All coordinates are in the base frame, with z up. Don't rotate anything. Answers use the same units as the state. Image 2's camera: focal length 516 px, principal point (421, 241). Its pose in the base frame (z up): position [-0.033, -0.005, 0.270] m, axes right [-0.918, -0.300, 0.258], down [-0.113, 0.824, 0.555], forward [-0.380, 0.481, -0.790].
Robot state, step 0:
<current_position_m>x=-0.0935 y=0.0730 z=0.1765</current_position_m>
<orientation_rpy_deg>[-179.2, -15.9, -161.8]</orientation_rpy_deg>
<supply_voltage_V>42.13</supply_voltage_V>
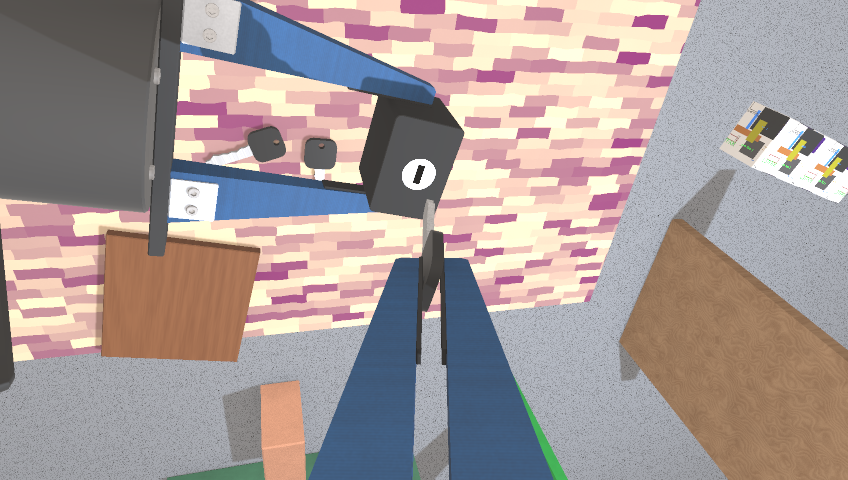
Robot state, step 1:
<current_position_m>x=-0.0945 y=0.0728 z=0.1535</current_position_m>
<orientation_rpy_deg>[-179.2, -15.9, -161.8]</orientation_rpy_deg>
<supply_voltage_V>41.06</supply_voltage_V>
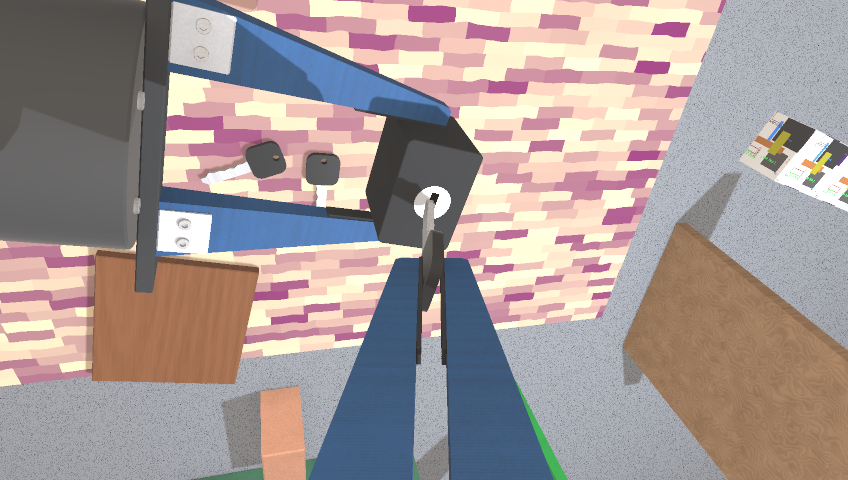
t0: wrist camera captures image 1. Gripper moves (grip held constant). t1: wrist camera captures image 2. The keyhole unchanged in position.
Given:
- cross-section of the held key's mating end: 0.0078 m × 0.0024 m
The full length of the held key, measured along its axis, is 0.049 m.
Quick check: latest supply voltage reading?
41.06 V

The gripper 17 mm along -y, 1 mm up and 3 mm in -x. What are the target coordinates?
x=-0.0975 y=0.0558 z=0.1545

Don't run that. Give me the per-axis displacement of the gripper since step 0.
x=-0.0010 y=-0.0002 z=-0.0230
